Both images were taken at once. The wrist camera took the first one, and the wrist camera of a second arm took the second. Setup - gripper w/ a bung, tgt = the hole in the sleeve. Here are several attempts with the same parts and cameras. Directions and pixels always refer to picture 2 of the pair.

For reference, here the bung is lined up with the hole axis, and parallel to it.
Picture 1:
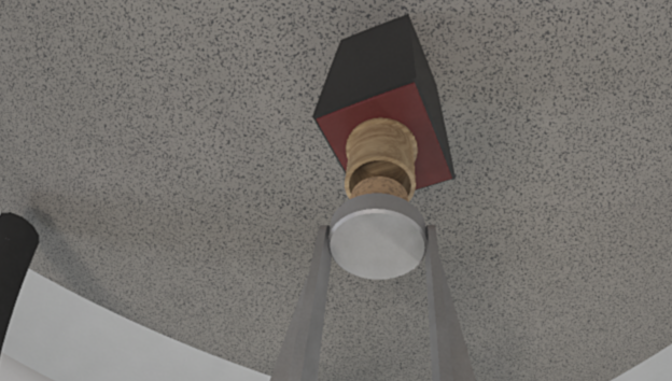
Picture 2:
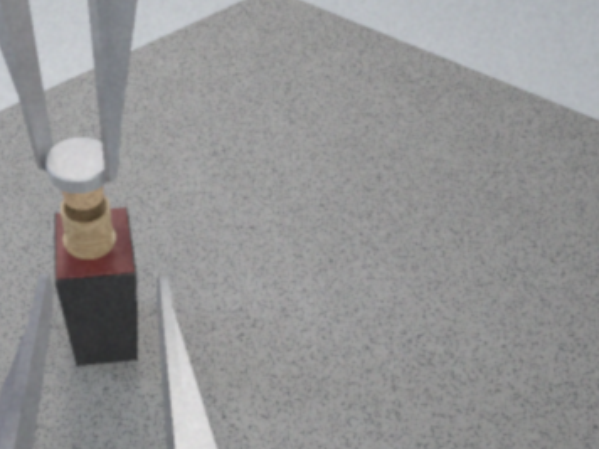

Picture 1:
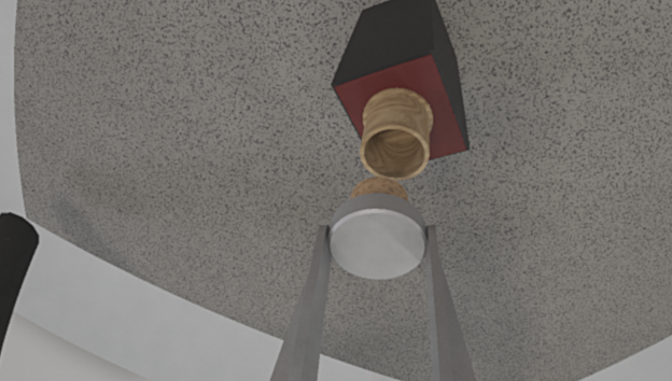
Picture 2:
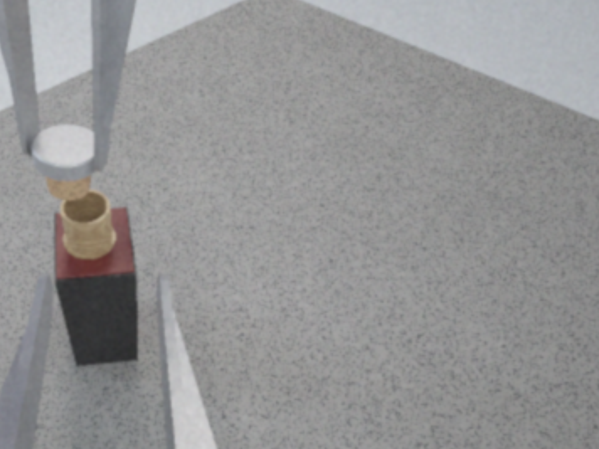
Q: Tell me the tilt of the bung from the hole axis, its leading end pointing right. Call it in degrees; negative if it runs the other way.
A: -5

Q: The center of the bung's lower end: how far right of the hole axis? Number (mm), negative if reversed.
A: -8
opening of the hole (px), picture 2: (85, 206)

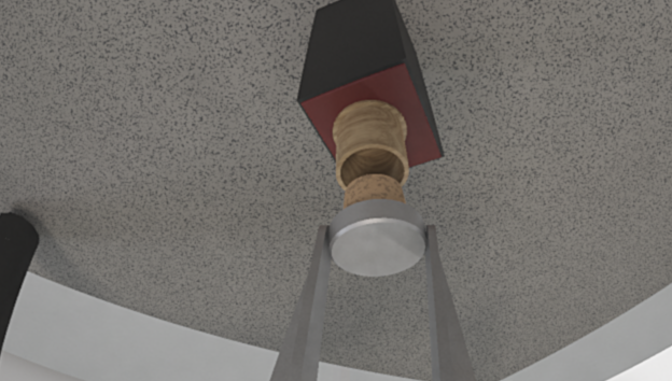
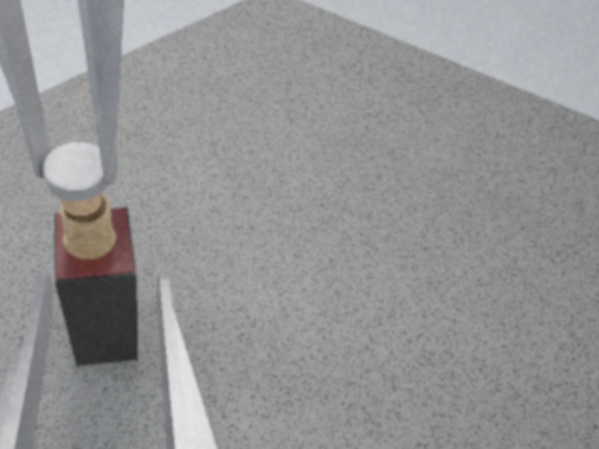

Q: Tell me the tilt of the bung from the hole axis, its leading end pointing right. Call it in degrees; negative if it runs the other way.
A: 0

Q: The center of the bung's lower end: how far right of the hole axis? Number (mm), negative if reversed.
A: -2
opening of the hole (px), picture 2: (85, 206)

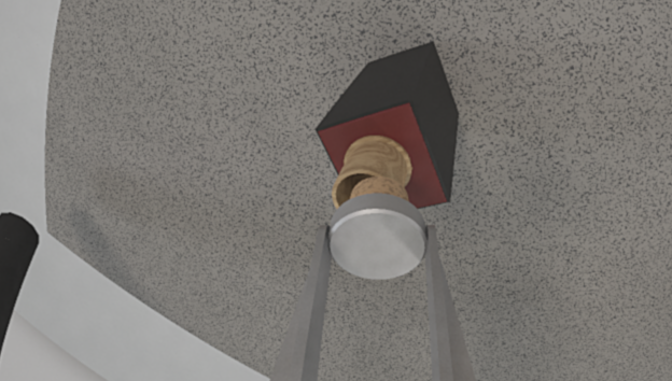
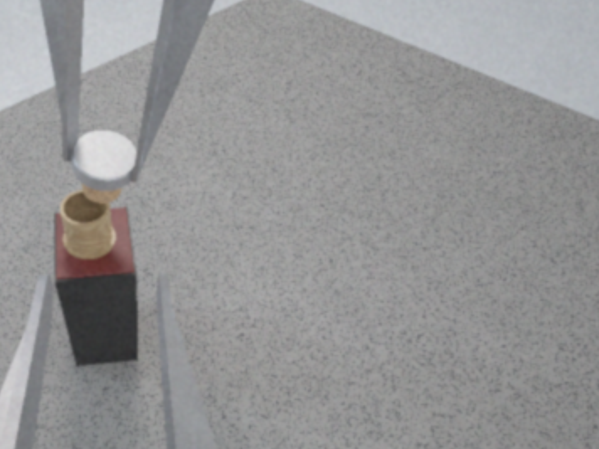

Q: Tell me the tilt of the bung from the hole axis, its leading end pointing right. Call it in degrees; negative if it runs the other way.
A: -7

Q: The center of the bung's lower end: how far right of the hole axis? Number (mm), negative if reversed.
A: 12
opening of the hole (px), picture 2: (85, 206)
